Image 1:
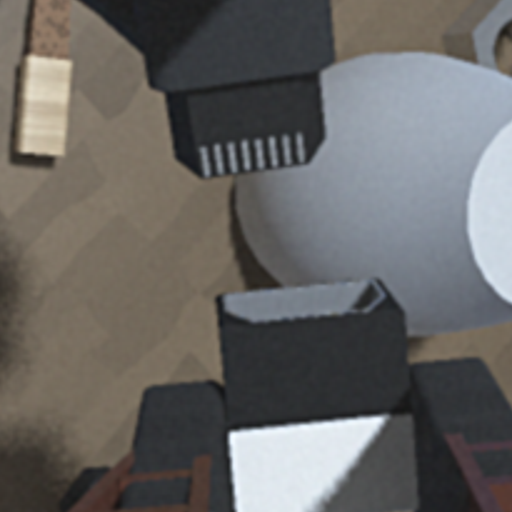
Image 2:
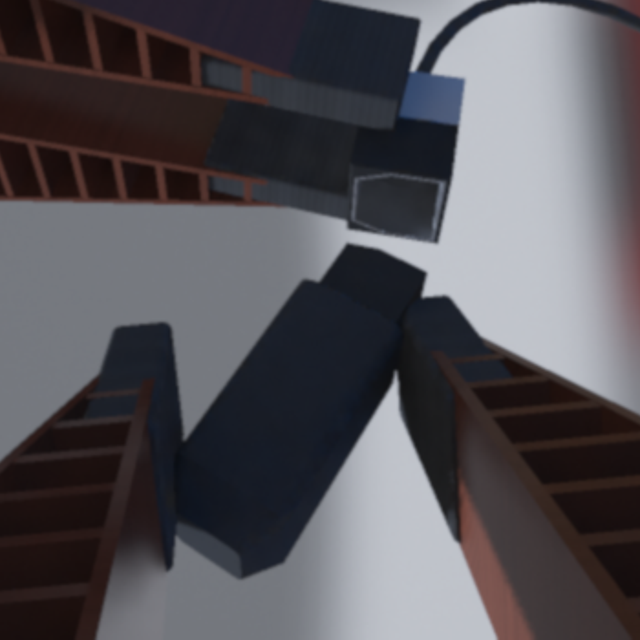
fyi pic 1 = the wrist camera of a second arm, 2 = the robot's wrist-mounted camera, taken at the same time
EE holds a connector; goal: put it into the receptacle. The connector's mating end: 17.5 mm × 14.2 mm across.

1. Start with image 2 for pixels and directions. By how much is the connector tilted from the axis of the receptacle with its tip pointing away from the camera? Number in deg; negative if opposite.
3
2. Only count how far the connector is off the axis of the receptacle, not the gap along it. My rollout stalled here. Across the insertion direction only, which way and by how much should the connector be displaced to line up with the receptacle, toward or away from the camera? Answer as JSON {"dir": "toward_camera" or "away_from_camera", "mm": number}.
{"dir": "away_from_camera", "mm": 4.8}
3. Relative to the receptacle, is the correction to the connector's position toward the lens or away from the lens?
Away from the lens
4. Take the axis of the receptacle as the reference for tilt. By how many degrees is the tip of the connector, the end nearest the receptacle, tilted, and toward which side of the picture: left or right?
20° to the right
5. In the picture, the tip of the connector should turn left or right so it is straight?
left
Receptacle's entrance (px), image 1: (304, 300)
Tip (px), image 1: (249, 145)
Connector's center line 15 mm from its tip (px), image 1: (233, 22)
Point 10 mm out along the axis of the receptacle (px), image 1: (297, 217)
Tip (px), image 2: (382, 281)
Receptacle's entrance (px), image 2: (396, 206)
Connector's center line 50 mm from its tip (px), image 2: (212, 537)
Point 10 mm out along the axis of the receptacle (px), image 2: (388, 252)
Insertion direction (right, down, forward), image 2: [0.23, -0.80, 0.55]
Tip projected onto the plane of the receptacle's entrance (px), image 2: (398, 190)
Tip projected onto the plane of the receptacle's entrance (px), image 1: (264, 304)
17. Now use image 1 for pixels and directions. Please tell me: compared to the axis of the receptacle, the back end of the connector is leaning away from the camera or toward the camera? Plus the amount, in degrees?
Toward, 20 degrees
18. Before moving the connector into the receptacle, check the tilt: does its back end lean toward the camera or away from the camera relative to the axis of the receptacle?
Toward
